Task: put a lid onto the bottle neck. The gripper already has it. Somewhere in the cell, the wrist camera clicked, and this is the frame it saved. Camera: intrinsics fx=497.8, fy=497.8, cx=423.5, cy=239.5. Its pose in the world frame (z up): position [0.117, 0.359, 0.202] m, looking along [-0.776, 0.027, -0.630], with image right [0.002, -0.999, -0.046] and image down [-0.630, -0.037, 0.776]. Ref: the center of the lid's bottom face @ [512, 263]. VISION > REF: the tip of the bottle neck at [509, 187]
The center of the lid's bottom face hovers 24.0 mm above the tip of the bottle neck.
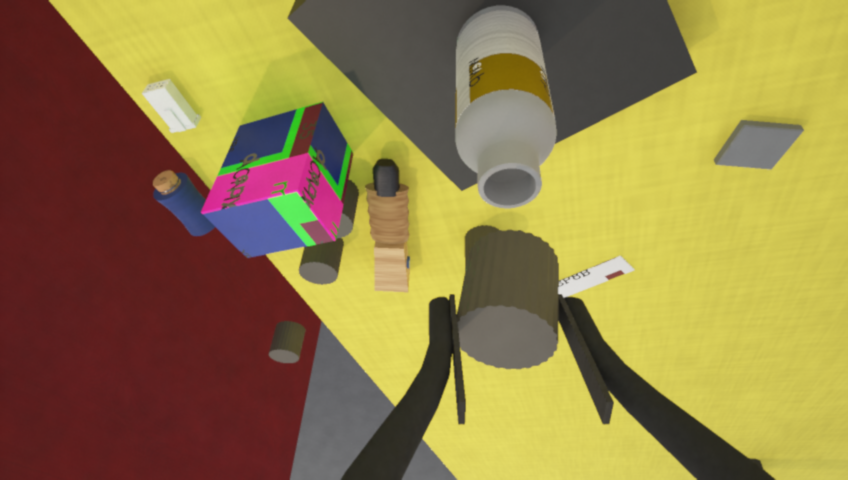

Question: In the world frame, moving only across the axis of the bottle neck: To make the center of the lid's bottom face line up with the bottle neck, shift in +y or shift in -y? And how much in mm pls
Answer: 0 mm

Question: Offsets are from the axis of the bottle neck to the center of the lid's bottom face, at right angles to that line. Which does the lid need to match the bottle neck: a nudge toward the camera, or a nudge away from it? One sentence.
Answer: It needs a nudge toward the camera.

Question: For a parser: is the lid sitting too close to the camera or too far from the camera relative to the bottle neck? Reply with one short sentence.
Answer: It is too far from the camera.

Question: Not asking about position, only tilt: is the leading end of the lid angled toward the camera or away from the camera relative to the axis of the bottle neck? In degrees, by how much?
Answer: 10° away

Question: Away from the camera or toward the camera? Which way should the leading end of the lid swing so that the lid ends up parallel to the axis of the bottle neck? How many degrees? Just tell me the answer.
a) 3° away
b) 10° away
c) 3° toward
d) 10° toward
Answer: d

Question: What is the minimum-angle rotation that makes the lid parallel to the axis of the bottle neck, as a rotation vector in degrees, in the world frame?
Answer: [9, -8, 0]

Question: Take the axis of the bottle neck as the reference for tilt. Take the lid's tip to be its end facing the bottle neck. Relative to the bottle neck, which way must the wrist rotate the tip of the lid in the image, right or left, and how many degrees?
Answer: Left, 7 degrees

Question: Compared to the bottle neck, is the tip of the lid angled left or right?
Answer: Right.

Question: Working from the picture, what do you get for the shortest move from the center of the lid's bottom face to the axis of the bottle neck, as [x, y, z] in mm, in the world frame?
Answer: [5.2, 0.0, 0.0]

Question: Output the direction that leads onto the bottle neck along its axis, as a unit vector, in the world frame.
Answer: [0.00, 0.00, -1.00]

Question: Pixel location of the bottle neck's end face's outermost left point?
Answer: [478, 190]

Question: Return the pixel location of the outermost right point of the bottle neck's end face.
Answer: [542, 184]

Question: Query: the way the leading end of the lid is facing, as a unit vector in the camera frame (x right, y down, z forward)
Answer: [0.20, -0.67, 0.72]

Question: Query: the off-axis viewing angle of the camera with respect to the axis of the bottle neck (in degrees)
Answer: 45

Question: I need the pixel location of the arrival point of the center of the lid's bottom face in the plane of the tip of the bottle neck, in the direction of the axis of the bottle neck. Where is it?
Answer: [507, 199]
